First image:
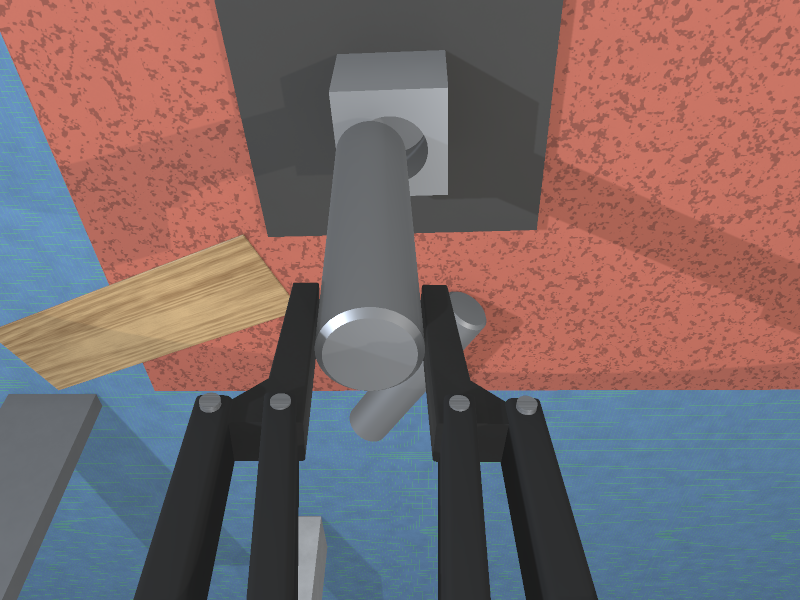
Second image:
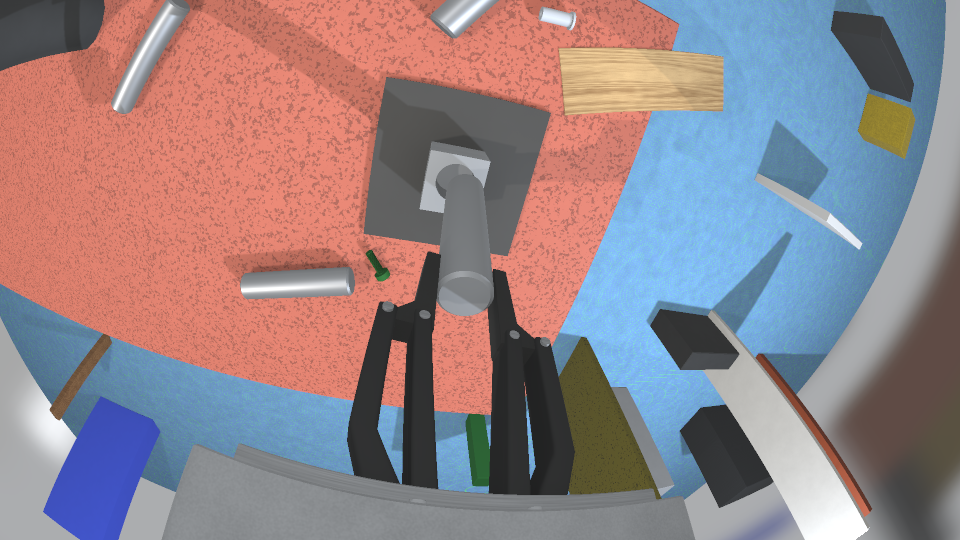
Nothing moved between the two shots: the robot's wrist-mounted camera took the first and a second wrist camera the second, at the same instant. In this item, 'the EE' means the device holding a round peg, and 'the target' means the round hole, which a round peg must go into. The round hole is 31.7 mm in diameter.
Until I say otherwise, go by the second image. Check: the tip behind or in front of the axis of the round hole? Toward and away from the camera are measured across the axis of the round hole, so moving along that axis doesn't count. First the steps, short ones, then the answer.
The second image: tip at [465, 190], round hole at [455, 183]
The first image: tip at [370, 152], round hole at [390, 150]
Let g be the gap along the axis, d the offset away from the second image's camera, and s the offset to the right in the second image
s ≈ 6.2 mm
In the second image it looks 6.8 mm out along the axis: 0.3 g + 0.95 d - 0.03 s = 6.8
In the first image it looks 1.3 mm out along the axis: 0.5 g - 0.75 d + 0.43 s = 1.3
Solving: g = 5.6 mm, d = 5.6 mm
So: behind

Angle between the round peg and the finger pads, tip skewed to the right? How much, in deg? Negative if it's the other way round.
0

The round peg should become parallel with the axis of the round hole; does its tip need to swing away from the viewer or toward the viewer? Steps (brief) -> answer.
Tip at [465, 190]
50 mm back along its center line: [464, 220]
If it were straight, that would be at [470, 214]
The difference has a component of 5.1 px away from the viewer
At about 1.39 px/mm, that's 5.1 / 1.39 = 3.7 mm
Its tail end leans asin(3.7 / 50) = 4° that way, so its tip points toward the viewer
So: away

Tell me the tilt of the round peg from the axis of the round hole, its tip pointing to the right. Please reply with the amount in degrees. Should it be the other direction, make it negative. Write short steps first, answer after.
Tip at [465, 190]
50 mm back along its center line: [464, 220]
If it were straight, that would be at [470, 214]
The difference has a component of 7.1 px to the left
At about 1.52 px/mm, that's 7.1 / 1.52 = 4.7 mm
Its tail end leans asin(4.7 / 50) = 5° that way, so its tip points to the right
So: +5
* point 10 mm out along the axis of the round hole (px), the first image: [389, 163]
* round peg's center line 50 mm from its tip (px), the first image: [370, 211]
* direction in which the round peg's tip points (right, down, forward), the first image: [-0.03, -0.59, 0.80]
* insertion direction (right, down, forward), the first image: [0.02, -0.68, 0.74]
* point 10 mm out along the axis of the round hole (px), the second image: [456, 186]
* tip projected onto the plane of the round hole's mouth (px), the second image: [464, 187]
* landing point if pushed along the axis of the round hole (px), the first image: [371, 145]

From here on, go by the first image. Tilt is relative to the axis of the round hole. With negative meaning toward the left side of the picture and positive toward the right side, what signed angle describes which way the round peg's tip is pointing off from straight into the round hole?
-2°

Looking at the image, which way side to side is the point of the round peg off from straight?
Left

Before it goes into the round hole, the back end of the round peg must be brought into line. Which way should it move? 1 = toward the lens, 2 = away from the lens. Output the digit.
2

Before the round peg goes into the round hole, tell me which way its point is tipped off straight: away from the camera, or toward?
Away
